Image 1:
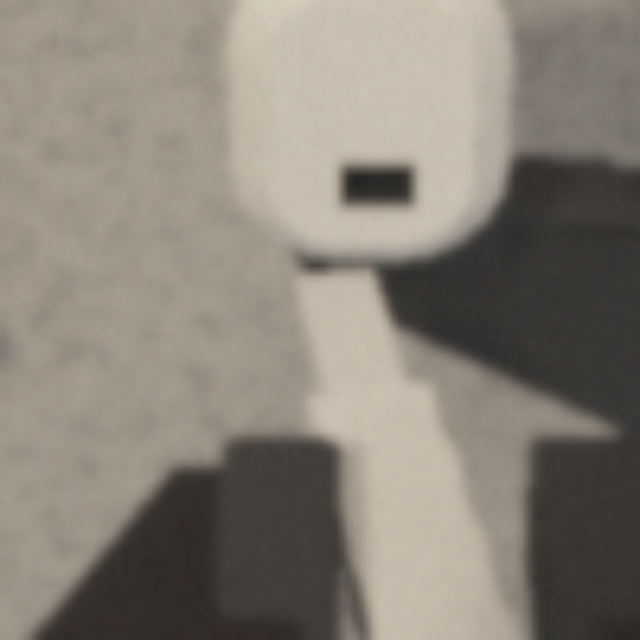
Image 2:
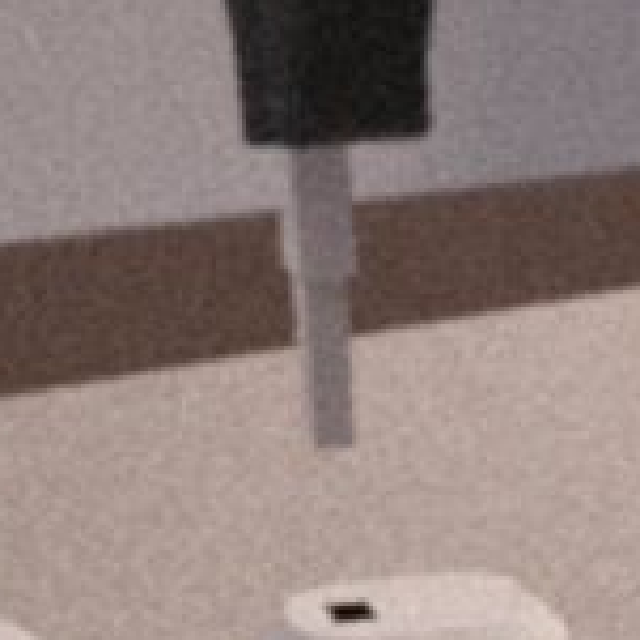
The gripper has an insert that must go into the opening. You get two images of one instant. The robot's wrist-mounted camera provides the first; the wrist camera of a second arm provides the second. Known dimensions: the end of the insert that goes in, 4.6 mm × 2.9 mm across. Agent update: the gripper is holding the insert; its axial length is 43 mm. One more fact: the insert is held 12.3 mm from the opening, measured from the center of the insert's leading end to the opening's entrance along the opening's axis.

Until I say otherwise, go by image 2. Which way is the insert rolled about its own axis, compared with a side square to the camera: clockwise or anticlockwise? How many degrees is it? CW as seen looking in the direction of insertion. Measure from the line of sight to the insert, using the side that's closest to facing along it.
Can't tell exactly from this view: somewhere between 13.0° clockwise and 19.0° anticlockwise. A closer look or another angle would help.

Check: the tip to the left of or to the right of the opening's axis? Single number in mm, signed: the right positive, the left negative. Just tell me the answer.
-1

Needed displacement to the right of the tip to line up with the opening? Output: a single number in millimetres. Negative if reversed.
1

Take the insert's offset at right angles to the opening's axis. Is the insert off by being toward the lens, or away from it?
Away from the lens, 3 mm.

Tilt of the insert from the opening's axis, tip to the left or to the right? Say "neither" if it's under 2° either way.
neither

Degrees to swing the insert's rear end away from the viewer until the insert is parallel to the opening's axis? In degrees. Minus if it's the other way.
9.7
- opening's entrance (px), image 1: [377, 186]
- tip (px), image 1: [332, 292]
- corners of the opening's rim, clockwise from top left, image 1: [338, 164], [416, 163], [416, 208], [339, 209]
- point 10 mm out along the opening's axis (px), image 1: [380, 267]
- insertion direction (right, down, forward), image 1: [0.01, -0.49, 0.87]
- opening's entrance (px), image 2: [350, 611]
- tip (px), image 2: [329, 438]
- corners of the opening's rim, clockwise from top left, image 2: [322, 604], [366, 599], [380, 619], [334, 624]
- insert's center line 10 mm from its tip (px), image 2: [320, 303]
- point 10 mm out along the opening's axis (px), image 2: [343, 477]
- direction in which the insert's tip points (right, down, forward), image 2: [0.05, 0.90, 0.43]
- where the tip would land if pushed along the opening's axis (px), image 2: [338, 600]
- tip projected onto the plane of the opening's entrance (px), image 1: [332, 192]

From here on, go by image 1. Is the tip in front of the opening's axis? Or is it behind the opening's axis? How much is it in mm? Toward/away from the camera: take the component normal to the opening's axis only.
0 mm

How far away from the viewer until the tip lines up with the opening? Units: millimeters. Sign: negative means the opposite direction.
0

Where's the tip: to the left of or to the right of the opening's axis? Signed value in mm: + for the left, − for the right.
3

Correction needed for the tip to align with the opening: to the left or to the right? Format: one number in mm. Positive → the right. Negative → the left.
3
